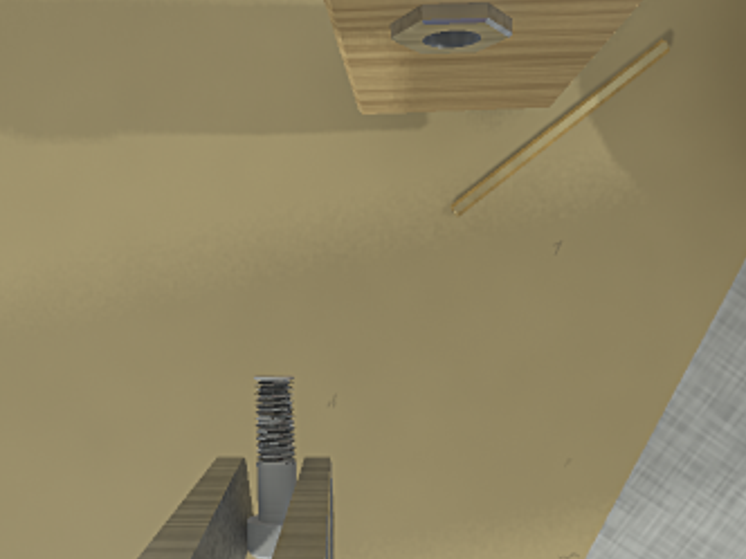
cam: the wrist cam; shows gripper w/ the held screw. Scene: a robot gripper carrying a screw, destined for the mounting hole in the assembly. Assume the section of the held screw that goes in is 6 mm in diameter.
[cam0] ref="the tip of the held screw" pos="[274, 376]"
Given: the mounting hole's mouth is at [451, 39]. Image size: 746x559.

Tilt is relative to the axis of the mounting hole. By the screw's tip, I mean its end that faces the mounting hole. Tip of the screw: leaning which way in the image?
Right
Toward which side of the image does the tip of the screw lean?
Right
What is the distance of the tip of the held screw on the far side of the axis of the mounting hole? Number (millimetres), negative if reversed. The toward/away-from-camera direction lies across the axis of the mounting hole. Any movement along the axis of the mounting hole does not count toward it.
+11.9
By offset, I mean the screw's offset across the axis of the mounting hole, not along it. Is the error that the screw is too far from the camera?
Yes
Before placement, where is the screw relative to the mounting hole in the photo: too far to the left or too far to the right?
It's too far to the left.
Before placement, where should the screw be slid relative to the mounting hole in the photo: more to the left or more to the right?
It should be slid more to the right.
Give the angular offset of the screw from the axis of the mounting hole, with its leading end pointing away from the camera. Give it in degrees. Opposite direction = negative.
+6
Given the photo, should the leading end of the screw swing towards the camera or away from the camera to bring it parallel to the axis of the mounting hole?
towards
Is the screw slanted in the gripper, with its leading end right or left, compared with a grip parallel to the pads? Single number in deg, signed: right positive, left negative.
0
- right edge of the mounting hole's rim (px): [480, 39]
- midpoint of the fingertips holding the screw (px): [279, 488]
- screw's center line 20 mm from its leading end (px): [277, 509]
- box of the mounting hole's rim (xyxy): [422, 30, 481, 48]
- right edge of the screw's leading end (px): [294, 376]
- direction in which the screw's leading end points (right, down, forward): [0.00, -0.99, -0.15]
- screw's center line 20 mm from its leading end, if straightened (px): [284, 506]
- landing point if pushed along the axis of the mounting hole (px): [248, 69]
